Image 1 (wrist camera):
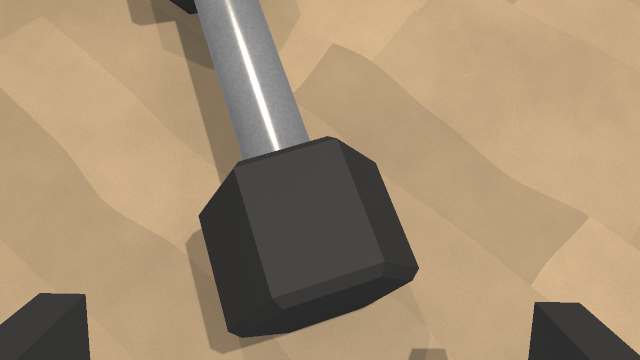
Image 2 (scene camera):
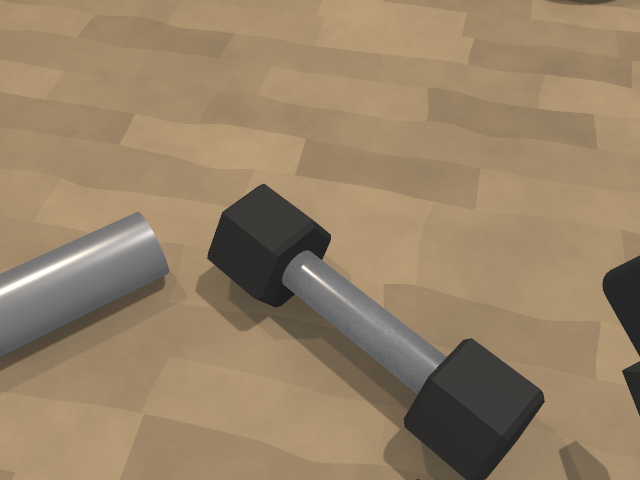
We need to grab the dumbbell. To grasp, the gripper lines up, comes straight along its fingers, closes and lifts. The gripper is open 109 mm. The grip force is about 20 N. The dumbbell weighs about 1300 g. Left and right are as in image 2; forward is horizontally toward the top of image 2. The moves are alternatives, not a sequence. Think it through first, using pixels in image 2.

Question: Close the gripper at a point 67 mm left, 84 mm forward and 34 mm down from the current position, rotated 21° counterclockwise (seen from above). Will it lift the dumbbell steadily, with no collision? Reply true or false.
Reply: Open fingertips: (297, 388) and (425, 261)
Their height above the table: 19 mm
Way in: clear.
The fingers overlap it by 32 mm from their tips.
Width at the pads: 23 mm
Once gripped, the pads press on it head-on.
Weight: about 1300 g
Center of mass: (364, 321)
The pads can hold that.
Answer: true

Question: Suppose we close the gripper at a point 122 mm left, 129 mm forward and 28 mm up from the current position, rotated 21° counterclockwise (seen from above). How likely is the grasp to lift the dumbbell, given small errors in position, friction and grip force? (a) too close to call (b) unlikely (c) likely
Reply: Open fingertips: (182, 242) and (333, 128)
Their height above the table: 81 mm
Way in: clear.
Between the pads: nothing. They close 25 mm short of it.
Answer: b

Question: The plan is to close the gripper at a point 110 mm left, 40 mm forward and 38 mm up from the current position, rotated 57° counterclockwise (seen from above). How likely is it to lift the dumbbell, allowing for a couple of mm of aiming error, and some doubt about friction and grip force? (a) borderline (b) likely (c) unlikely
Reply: Open fingertips: (258, 440) and (297, 219)
Their height above the table: 91 mm
Way in: clear.
Between the pads: nothing. They close 67 mm to the side of it.
Answer: c
